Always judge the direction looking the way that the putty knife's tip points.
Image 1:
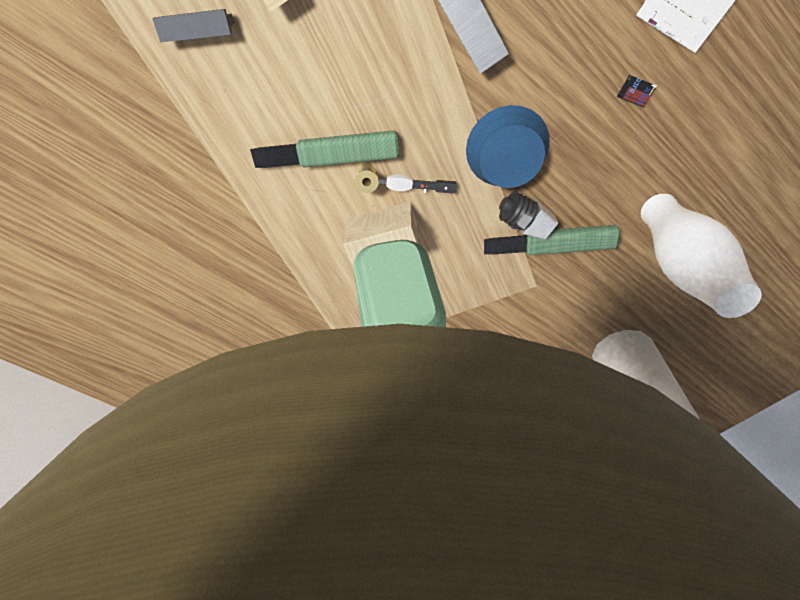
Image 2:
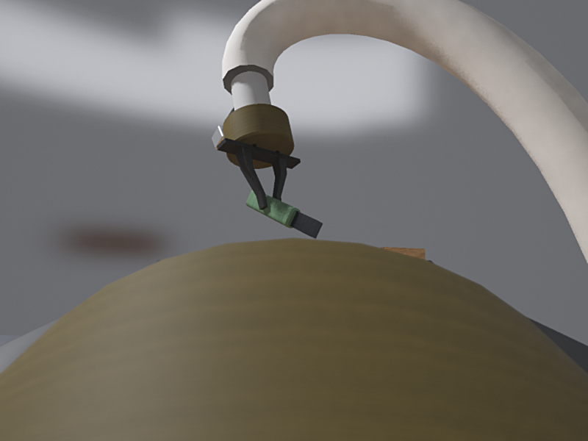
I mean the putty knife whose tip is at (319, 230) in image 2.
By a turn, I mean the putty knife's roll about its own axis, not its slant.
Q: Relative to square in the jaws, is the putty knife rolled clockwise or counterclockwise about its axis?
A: Counterclockwise
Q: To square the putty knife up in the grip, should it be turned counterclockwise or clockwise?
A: Clockwise
